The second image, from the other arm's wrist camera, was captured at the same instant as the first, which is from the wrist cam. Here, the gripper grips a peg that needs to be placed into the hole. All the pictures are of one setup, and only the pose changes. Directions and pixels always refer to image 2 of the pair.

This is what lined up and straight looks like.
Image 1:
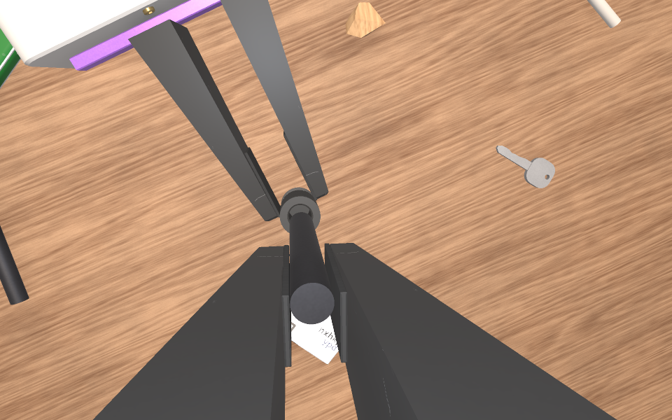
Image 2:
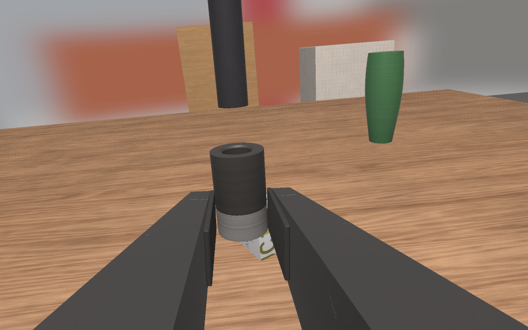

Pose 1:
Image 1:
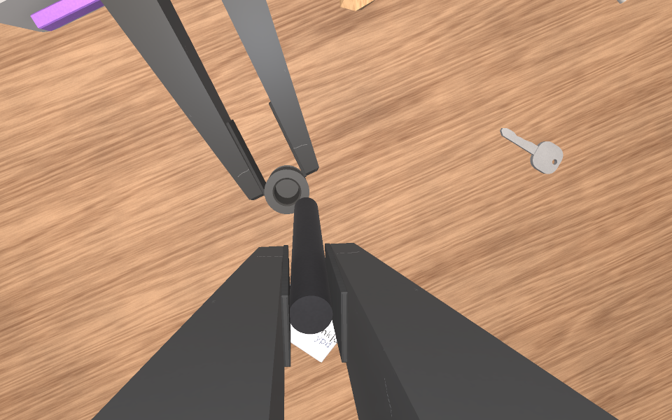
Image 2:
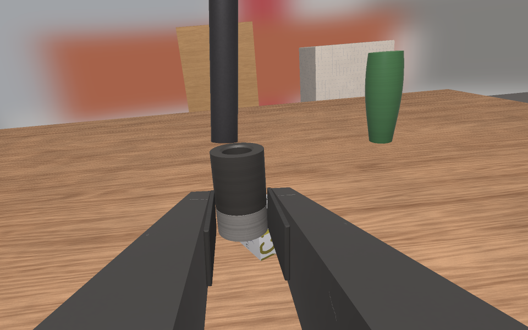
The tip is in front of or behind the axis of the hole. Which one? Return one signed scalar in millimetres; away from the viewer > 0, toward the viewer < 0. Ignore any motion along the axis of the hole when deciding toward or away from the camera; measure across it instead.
10.4
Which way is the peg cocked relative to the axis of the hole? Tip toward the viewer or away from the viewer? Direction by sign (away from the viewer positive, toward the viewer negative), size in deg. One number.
-6
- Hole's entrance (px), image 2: (236, 149)
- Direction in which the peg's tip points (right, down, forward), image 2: [-0.02, 0.98, 0.21]

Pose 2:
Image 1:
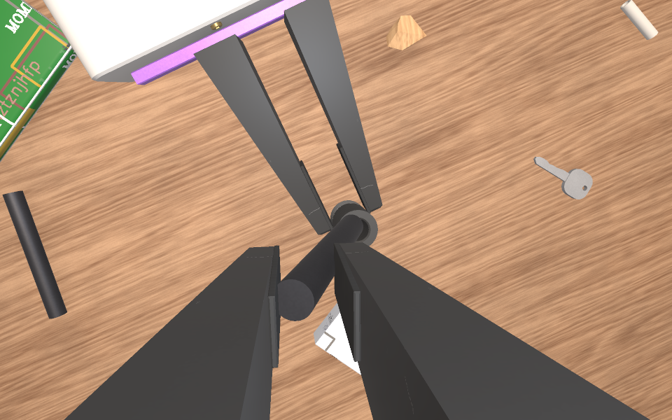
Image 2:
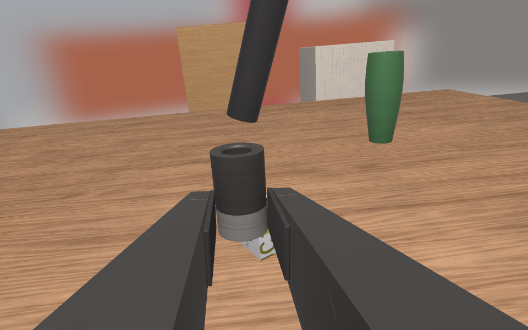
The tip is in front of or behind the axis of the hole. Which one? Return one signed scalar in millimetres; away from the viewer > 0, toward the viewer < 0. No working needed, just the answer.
-6.7
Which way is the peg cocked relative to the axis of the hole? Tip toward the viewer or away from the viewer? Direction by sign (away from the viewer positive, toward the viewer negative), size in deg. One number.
7
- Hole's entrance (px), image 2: (236, 149)
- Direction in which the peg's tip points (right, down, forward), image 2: [-0.25, 0.88, 0.40]

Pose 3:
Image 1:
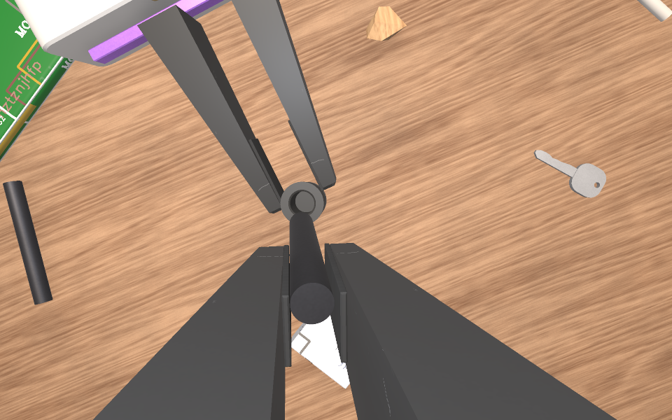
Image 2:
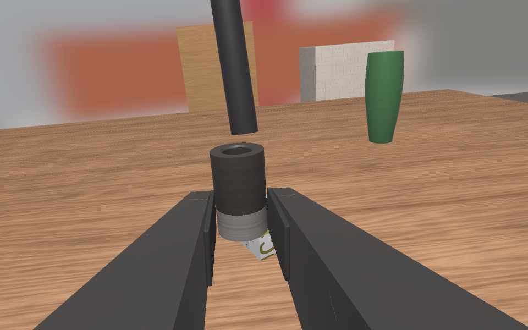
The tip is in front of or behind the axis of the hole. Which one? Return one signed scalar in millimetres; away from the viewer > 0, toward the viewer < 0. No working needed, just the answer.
8.3
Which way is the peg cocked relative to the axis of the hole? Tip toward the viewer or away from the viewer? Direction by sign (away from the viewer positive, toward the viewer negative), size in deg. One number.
-9
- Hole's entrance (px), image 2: (236, 149)
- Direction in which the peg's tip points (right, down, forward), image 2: [0.14, 0.98, 0.17]

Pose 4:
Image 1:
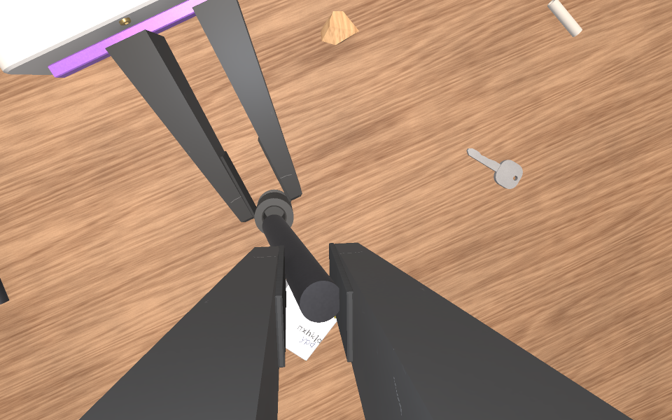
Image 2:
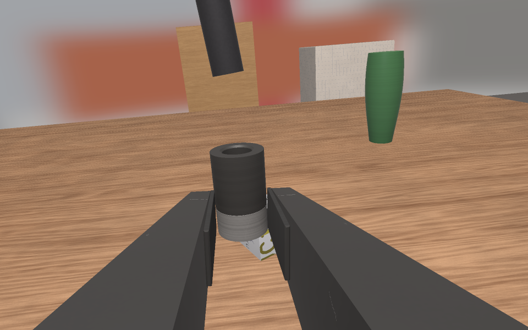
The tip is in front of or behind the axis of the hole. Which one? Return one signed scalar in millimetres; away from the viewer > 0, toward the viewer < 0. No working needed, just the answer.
-1.5
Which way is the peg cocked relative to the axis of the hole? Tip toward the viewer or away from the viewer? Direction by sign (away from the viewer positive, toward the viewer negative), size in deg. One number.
-3
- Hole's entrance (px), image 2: (236, 149)
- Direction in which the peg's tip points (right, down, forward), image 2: [0.19, 0.94, 0.28]

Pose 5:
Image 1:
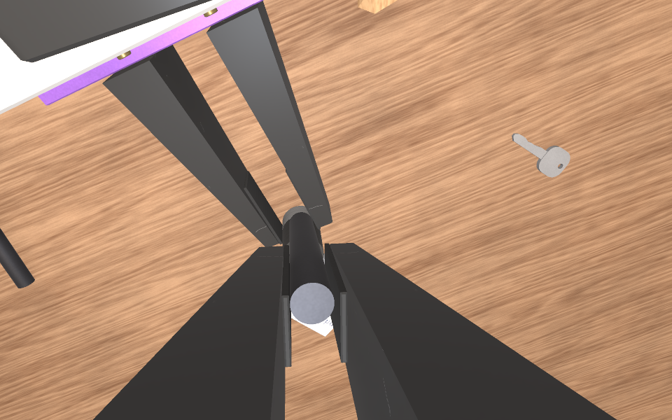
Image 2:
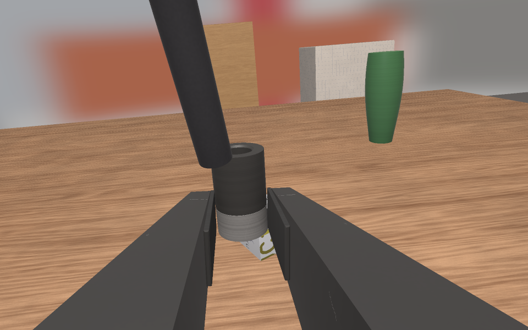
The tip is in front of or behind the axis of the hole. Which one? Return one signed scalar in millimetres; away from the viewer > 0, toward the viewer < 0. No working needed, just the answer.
-17.7
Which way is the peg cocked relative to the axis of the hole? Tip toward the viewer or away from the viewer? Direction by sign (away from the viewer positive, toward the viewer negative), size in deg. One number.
15
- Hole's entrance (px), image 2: (236, 149)
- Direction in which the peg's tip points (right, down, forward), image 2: [0.14, 0.81, 0.56]
